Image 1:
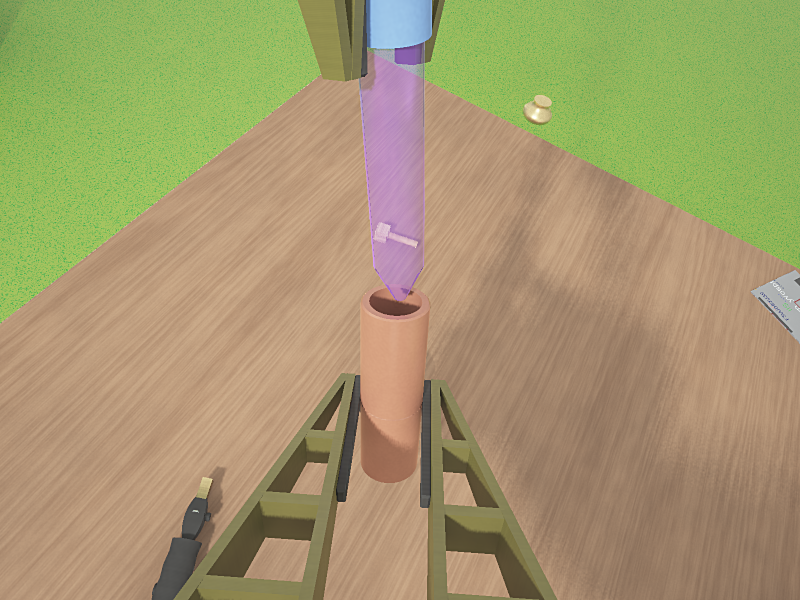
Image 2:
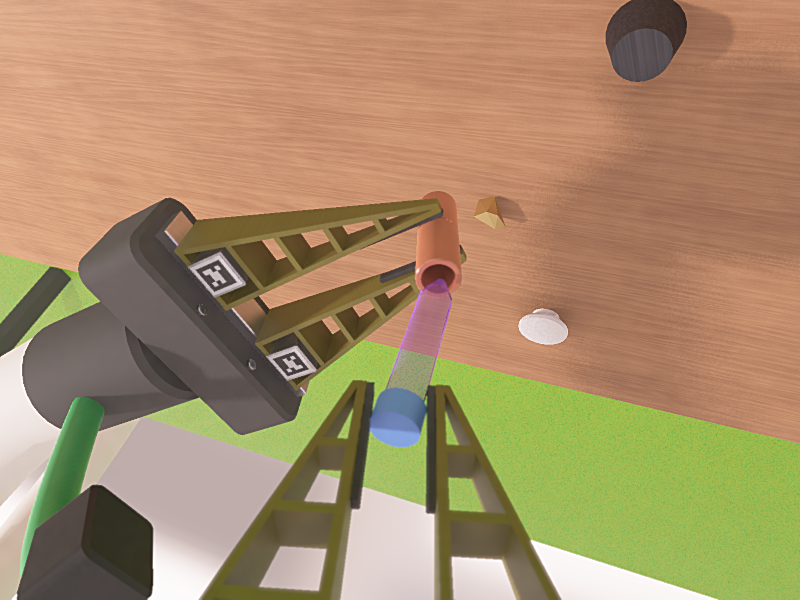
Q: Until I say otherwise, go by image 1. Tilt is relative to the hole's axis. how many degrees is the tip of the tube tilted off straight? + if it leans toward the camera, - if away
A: -11°
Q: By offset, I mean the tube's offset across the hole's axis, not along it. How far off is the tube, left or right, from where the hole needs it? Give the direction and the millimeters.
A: 1.0 mm right
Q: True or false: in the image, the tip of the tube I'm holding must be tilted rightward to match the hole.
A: False
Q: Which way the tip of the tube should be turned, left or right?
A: It should be turned to the left.
